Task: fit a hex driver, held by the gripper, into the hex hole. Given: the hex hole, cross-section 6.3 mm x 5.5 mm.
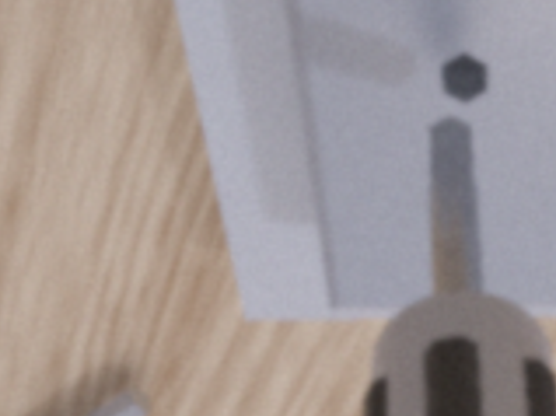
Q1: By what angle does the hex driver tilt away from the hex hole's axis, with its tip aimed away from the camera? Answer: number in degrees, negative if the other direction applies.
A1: 0.4
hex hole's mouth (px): [464, 78]
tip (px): [450, 135]
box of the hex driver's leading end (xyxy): [429, 114, 471, 156]
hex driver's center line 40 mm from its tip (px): [463, 388]
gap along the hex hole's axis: 10.9 mm
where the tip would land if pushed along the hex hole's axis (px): [451, 78]
